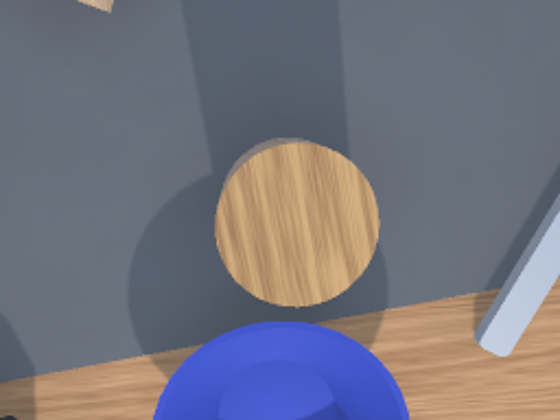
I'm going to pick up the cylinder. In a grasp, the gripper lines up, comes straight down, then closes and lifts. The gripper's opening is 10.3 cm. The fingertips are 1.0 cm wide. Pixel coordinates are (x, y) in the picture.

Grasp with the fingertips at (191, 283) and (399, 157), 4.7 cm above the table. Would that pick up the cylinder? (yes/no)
yes
